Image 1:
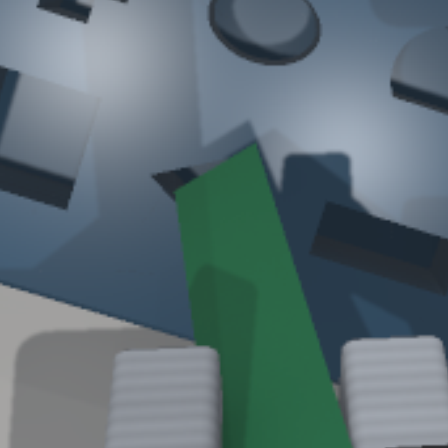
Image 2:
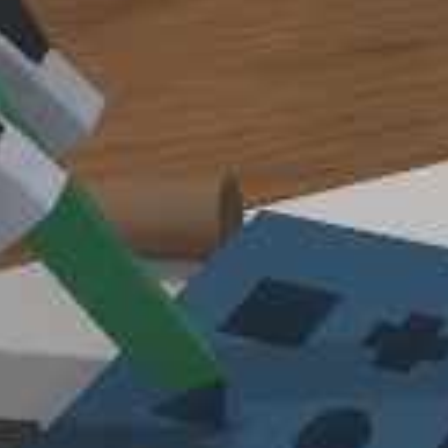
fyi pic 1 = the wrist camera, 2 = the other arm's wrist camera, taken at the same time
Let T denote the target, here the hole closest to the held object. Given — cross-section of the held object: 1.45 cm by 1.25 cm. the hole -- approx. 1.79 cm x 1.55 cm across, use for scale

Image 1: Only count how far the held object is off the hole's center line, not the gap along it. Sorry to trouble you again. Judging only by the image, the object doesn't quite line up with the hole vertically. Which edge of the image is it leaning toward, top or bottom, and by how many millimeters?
Top, 3.3 mm
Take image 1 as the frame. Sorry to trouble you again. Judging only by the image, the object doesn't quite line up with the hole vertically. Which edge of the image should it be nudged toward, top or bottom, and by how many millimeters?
Bottom, 3.3 mm
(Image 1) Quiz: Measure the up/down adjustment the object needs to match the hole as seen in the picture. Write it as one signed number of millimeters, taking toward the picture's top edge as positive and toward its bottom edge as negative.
-3.3 mm
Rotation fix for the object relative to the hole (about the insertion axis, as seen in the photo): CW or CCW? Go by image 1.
CW
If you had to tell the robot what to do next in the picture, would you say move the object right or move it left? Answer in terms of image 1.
I'd say move it left.
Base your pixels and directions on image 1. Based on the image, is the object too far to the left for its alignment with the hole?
No
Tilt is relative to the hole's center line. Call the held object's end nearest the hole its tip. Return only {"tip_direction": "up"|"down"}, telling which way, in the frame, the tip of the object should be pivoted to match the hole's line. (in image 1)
{"tip_direction": "down"}
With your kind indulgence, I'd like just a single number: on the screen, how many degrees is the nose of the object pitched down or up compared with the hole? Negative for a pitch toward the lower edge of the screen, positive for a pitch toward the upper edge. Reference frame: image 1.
+19°
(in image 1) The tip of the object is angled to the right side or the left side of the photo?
It is angled to the left side.
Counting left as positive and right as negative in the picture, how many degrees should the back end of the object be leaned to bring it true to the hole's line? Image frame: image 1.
9°
